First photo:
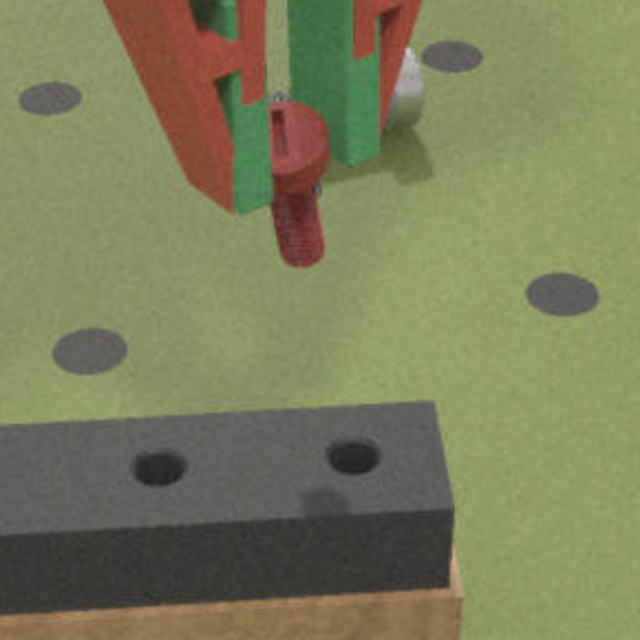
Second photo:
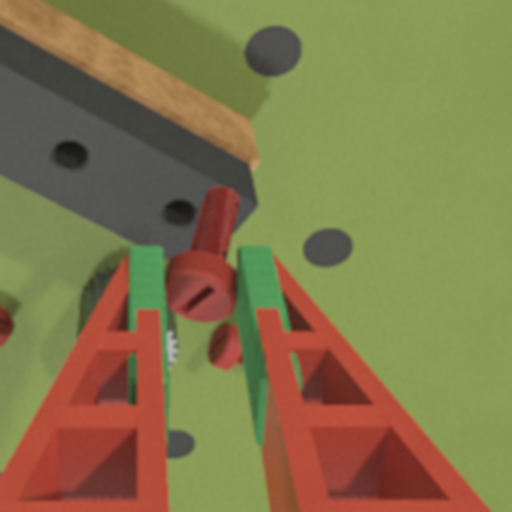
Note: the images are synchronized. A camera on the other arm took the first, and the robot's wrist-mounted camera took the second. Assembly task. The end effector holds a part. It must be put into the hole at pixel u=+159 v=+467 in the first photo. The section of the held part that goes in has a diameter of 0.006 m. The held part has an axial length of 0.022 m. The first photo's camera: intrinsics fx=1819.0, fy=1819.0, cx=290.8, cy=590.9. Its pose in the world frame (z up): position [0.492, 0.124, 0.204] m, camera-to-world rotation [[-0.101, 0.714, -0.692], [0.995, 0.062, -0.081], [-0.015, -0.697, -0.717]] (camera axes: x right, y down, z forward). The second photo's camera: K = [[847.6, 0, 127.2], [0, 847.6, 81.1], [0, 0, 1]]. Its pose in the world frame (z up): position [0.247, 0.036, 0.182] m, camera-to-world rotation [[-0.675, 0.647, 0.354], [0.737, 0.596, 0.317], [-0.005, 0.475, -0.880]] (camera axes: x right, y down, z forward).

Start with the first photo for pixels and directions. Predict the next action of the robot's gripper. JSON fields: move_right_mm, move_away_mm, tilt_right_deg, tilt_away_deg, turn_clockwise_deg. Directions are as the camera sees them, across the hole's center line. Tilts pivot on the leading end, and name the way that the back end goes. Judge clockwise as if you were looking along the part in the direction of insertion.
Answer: {"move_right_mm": -19.8, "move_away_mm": -18.5, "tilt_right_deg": 8, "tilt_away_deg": 15, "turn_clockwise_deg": 0}
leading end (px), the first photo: [302, 251]
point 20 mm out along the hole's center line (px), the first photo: [148, 343]
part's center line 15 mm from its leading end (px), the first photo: [287, 172]
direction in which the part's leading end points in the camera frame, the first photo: [0.13, 0.48, 0.87]
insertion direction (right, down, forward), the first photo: [0.01, 0.70, 0.72]
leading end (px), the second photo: [222, 198]
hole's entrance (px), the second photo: [70, 156]
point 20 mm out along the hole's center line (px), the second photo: [62, 222]
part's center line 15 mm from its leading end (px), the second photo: [205, 265]
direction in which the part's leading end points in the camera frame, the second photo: [0.26, -0.58, 0.77]
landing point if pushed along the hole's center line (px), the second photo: [212, 136]
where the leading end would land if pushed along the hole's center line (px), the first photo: [304, 369]
